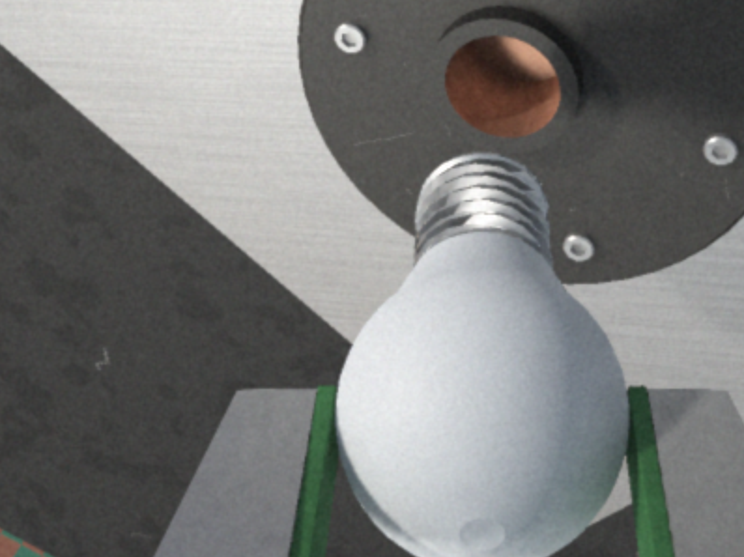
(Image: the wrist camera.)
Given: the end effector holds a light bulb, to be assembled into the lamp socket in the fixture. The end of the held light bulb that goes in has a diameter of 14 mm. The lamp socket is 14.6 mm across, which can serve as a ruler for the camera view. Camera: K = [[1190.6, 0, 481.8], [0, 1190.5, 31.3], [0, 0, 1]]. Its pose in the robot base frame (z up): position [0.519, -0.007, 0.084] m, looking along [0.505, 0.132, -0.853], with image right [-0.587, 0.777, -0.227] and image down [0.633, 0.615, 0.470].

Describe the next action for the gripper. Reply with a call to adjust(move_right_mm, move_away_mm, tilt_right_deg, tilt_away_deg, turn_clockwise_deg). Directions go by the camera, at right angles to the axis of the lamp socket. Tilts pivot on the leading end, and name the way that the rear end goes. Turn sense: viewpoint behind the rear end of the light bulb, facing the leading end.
adjust(-2.8, 1.3, -12, 5, 0)

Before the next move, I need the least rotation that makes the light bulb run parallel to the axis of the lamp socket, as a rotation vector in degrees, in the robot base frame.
[10, 9, 0]

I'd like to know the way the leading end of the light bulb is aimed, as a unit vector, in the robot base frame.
[0.15, -0.17, -0.97]

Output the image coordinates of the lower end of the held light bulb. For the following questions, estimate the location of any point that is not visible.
[482, 203]

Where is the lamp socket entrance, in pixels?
[501, 87]

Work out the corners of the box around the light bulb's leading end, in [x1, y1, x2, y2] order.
[419, 150, 545, 253]

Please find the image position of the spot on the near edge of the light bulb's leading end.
[501, 152]

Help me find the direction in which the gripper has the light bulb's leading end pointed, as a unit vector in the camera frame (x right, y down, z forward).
[0.00, -0.47, 0.88]

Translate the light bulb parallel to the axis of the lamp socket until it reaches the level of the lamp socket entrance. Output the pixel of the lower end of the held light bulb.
[526, 87]

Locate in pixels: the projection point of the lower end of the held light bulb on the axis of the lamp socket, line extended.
[454, 202]
